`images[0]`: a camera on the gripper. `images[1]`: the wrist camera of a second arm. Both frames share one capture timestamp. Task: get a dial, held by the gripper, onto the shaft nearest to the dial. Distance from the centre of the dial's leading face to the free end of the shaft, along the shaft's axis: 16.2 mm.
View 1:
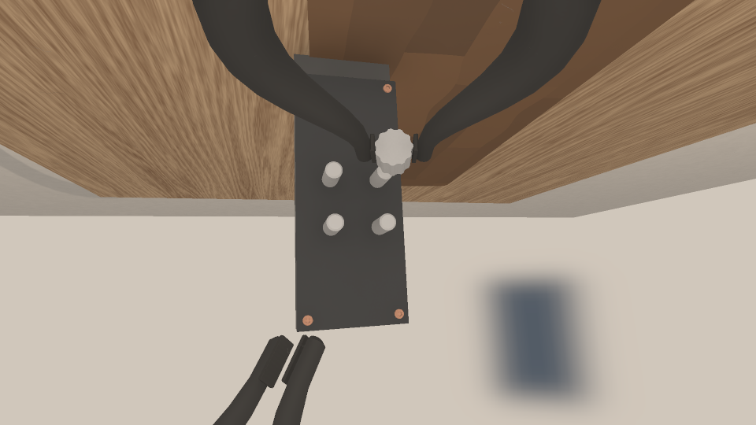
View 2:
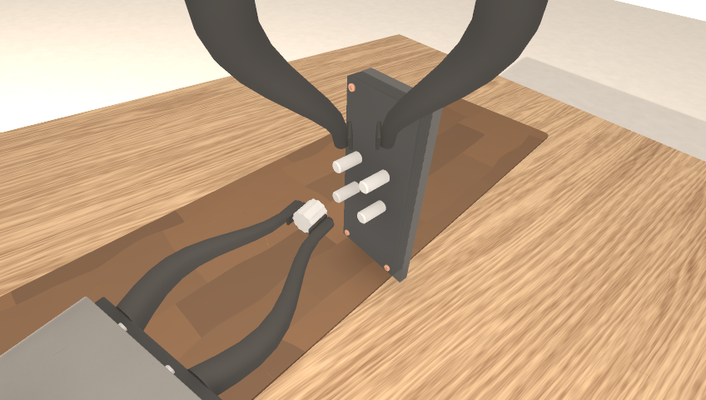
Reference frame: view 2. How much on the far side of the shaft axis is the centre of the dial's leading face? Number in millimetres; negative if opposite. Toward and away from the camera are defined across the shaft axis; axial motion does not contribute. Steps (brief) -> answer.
View 2: leading end at (317, 209), shaft at (335, 197)
View 1: leading end at (393, 158), shaft at (385, 170)
Let g be the gap along the axis, d the offset away from view 2's camera, and s the offset downward in view 2
s ≈ 1.0 mm
In view 2 it looks 14.7 mm out along the axis: 0.88 g + 0.47 d = 14.7
In view 1 it looks 6.9 mm out along the axis: 0.38 g + 0.93 d - 0.02 s = 6.9
Solving: g = 16.3 mm, d = 0.8 mm
Answer: 0.8
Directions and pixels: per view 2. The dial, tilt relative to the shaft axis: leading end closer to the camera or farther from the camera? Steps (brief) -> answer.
Leading end at (317, 209)
10 mm back along its center line: (308, 217)
If it were straight, that would be at (306, 215)
The difference has a component of 1.1 px closer to the camera
At about 0.58 px/mm, that's 1.1 / 0.58 = 1.9 mm
Its rear end leans asin(1.9 / 10) = 11° that way, so its leading end points farther from the camera
Answer: farther
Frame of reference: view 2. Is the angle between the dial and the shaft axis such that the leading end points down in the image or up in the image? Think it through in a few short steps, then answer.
Leading end at (317, 209)
10 mm back along its center line: (308, 217)
If it were straight, that would be at (306, 215)
The difference has a component of 2.9 px down in the image
At about 1.46 px/mm, that's 2.9 / 1.46 = 2.0 mm
Its rear end leans asin(2.0 / 10) = 12° that way, so its leading end points up in the image
Answer: up
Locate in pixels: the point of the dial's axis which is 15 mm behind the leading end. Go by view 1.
(393, 148)
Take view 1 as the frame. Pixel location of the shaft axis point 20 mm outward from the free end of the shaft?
(396, 158)
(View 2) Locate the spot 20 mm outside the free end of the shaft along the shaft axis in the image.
(313, 209)
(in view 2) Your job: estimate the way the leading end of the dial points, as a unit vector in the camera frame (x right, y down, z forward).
[0.55, -0.54, 0.64]
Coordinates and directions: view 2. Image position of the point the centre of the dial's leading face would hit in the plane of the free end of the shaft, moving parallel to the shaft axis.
(335, 199)
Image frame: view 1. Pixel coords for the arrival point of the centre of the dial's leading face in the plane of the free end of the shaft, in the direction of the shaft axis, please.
(385, 168)
